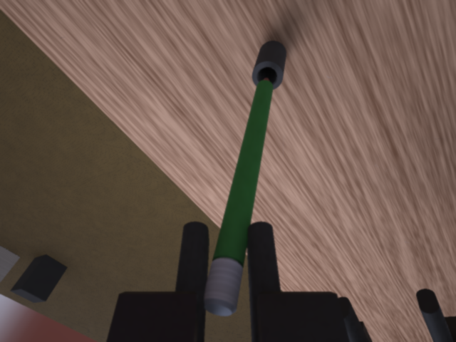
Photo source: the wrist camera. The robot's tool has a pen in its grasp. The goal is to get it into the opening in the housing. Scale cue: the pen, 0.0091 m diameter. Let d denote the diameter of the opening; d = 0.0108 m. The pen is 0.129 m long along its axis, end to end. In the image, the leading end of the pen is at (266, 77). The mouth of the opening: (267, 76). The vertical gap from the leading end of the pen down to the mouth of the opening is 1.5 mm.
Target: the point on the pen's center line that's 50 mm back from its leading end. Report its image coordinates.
(256, 129)

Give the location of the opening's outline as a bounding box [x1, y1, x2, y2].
[258, 67, 276, 85]

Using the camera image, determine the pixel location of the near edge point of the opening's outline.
(269, 67)

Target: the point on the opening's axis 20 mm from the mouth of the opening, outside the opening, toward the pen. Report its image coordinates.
(263, 94)

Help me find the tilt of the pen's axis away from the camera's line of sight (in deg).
26°

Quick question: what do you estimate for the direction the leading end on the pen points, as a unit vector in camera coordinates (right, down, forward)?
[0.19, -0.68, 0.70]

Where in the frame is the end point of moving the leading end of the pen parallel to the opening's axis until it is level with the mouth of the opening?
(267, 76)

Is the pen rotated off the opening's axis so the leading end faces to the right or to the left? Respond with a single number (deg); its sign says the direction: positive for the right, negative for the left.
-1

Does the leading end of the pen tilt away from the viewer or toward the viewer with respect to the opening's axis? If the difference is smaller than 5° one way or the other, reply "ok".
ok

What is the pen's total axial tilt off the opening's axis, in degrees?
1°
